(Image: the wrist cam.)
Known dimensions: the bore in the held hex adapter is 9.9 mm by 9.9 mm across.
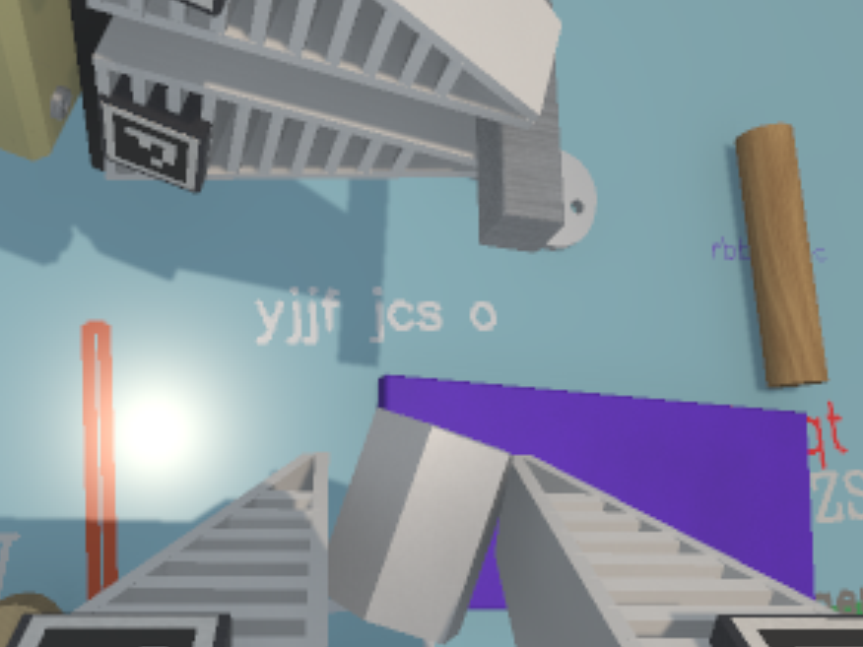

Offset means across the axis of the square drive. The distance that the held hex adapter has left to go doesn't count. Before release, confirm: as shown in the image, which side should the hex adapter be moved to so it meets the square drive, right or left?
Right
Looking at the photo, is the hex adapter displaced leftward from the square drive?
Yes
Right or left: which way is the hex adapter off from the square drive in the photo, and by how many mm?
Left, 11 mm
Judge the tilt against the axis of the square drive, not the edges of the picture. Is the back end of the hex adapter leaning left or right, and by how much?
Left, 20.4°
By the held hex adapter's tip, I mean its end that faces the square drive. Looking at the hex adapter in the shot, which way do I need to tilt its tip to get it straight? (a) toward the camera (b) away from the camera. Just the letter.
b
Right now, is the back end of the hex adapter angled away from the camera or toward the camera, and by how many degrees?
Away from the camera, 10.1 degrees
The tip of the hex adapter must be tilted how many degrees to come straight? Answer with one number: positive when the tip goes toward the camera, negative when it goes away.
-10.1°
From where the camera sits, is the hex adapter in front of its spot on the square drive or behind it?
behind
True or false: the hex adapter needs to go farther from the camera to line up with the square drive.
False
